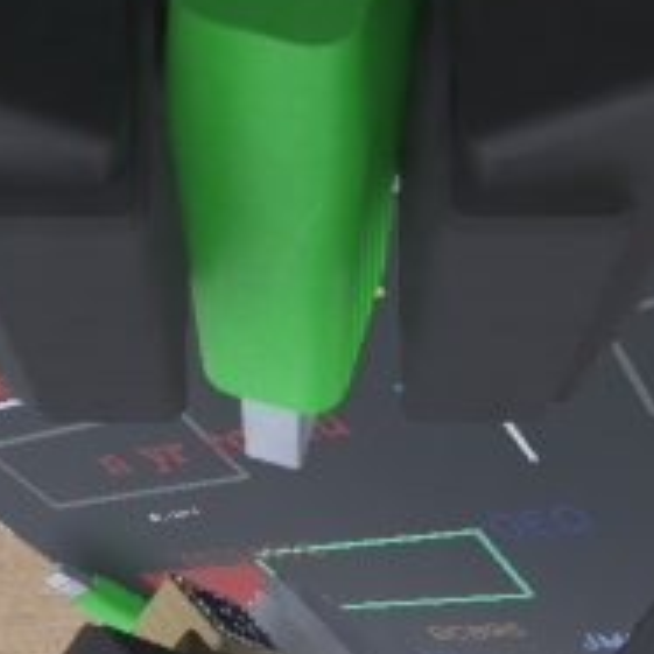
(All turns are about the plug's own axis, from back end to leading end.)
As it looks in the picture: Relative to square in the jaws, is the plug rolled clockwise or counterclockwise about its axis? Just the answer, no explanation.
clockwise
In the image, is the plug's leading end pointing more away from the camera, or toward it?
away
